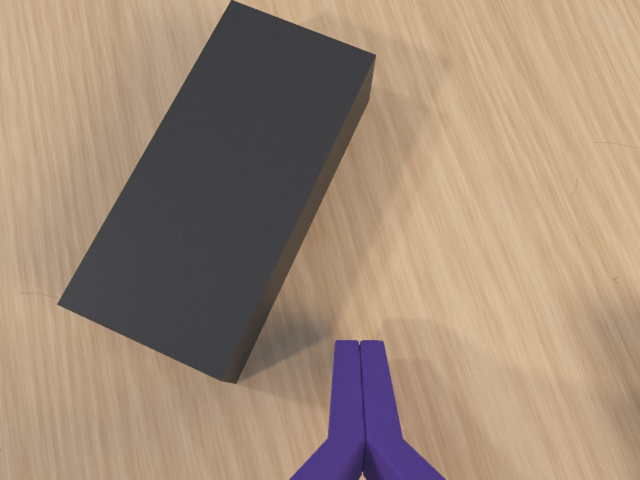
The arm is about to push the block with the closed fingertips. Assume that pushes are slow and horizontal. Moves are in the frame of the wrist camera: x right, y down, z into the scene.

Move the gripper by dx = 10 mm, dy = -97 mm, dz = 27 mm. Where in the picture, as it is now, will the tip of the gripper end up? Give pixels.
(383, 45)

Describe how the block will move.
It slides along with almost no turn.
